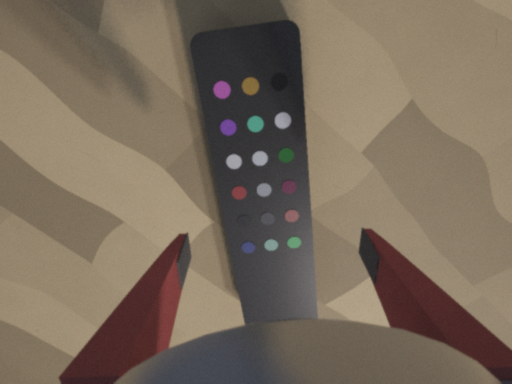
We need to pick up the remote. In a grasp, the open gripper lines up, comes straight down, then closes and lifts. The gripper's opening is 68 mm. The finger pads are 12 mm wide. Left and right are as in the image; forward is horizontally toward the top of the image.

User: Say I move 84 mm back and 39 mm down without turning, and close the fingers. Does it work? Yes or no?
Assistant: Yes
